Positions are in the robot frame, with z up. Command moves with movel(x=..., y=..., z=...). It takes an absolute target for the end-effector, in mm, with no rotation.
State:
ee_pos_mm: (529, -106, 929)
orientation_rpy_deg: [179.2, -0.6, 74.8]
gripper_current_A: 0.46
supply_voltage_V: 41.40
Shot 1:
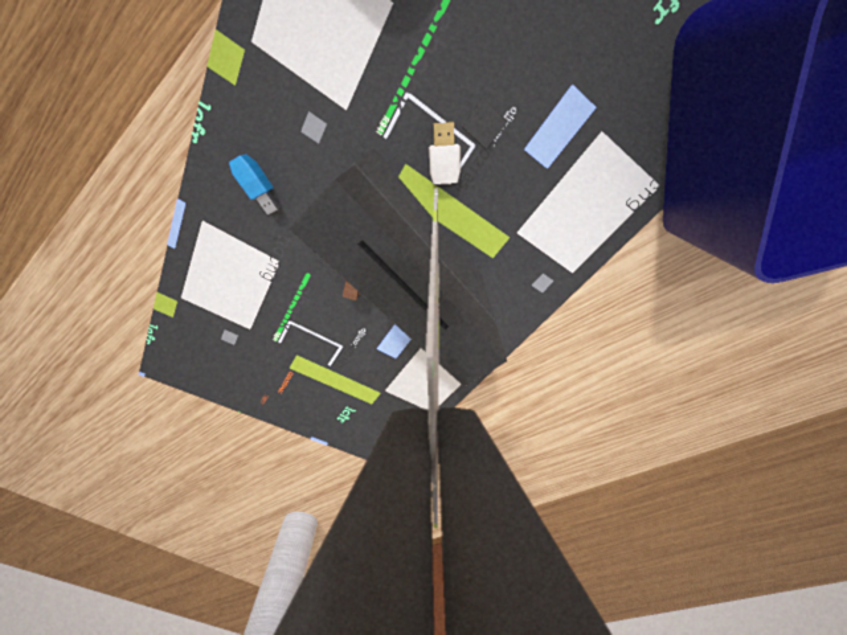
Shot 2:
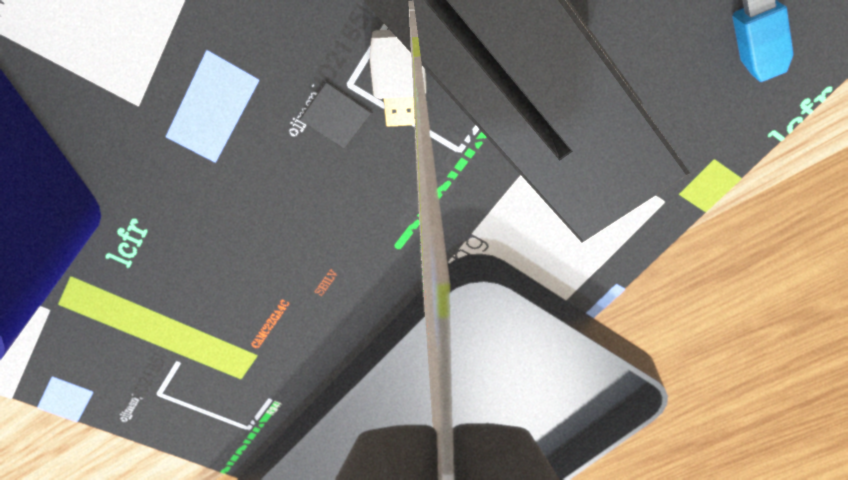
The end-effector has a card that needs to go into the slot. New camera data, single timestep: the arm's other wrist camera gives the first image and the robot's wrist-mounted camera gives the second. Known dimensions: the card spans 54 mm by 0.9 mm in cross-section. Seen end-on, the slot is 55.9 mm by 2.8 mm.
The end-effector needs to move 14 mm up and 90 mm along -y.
movel(x=529, y=-196, z=943)

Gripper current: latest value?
0.46 A

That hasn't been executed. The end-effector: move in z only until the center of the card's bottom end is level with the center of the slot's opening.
movel(x=529, y=-106, z=925)
